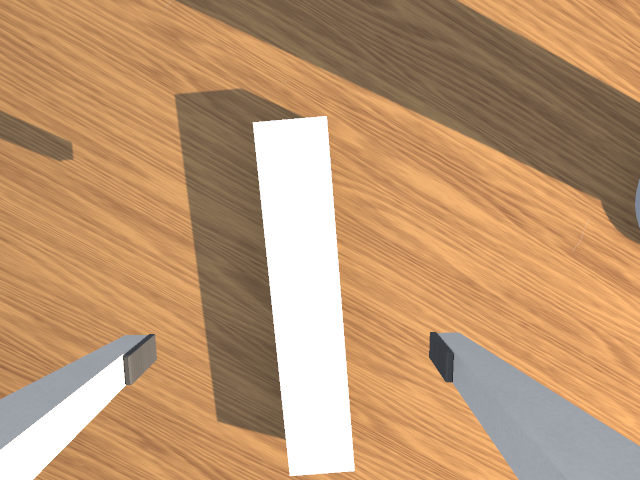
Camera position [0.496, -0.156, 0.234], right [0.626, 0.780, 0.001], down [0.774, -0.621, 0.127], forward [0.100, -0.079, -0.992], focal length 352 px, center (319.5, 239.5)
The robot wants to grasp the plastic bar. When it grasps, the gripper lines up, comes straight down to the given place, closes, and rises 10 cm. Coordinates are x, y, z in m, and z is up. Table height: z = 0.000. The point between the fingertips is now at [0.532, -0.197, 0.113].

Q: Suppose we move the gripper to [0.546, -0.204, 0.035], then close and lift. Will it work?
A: No

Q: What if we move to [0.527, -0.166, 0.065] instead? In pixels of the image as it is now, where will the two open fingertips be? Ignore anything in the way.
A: [241, 259] and [442, 258]

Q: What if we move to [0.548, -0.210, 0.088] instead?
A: [182, 368] and [407, 366]

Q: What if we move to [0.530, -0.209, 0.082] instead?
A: [163, 330] and [382, 328]

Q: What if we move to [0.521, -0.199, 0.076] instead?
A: [174, 298] and [387, 296]
